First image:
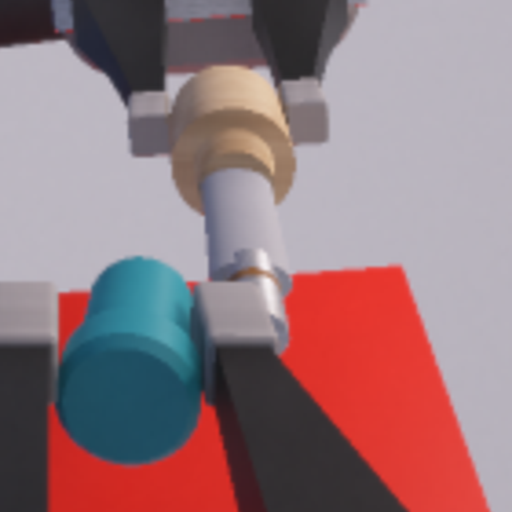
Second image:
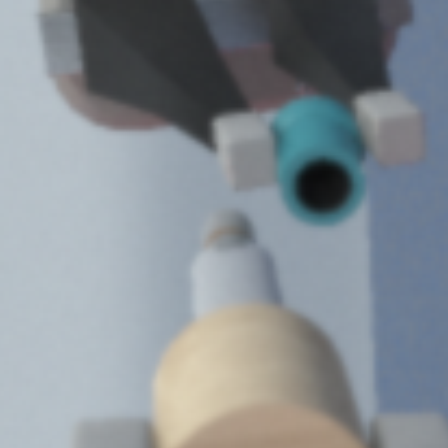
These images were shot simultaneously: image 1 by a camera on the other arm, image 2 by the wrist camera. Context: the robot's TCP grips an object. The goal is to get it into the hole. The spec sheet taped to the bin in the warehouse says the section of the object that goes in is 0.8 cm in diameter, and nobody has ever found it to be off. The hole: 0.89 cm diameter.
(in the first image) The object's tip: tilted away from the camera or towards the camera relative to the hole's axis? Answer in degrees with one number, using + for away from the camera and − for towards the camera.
2
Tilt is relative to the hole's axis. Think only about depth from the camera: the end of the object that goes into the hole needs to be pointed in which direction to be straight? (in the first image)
Toward the camera
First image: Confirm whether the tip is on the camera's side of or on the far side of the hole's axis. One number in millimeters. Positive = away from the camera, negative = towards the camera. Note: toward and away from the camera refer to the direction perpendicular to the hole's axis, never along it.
5.0
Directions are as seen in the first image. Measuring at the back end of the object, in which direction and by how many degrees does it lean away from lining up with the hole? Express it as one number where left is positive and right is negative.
+3°
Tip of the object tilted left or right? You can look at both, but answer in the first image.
Right
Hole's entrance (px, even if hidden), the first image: [140, 304]
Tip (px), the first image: [259, 337]
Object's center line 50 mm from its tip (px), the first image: [236, 184]
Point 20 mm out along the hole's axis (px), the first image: [150, 241]
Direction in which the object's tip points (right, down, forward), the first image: [-0.07, 0.28, -0.96]
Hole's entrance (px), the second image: [323, 186]
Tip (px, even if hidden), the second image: [227, 232]
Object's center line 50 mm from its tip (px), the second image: [247, 365]
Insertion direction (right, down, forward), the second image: [-0.01, -0.28, 0.96]
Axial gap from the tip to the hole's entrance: 2.6 mm
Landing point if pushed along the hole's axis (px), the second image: [227, 226]
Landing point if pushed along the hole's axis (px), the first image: [259, 347]
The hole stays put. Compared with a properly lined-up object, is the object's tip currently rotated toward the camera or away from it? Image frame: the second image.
The tip is rotated 2° away from the camera.
